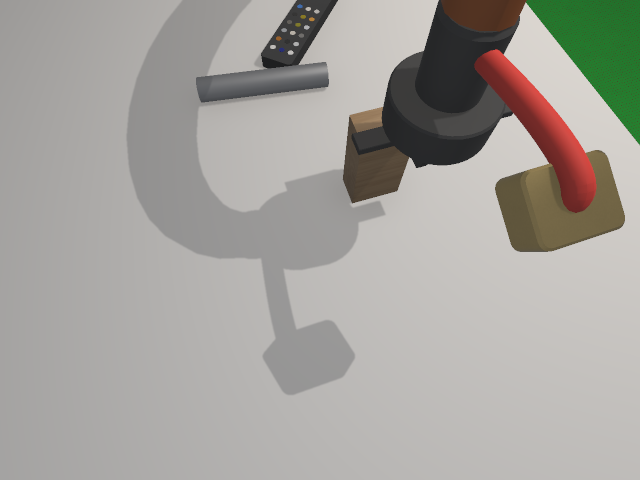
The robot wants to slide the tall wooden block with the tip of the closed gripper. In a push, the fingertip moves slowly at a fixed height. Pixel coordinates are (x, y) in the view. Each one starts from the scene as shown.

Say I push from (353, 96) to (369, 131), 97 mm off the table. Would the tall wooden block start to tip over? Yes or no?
Yes

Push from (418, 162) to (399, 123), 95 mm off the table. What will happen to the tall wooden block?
It starts to tip over.
